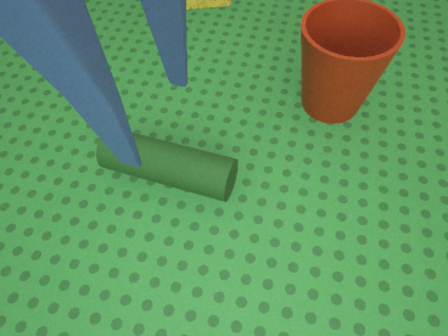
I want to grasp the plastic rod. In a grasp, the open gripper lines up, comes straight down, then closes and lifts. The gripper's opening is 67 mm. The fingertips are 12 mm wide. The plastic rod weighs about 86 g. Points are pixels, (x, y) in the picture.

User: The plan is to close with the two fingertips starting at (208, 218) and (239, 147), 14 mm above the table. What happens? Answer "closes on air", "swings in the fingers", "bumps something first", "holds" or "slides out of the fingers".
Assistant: holds
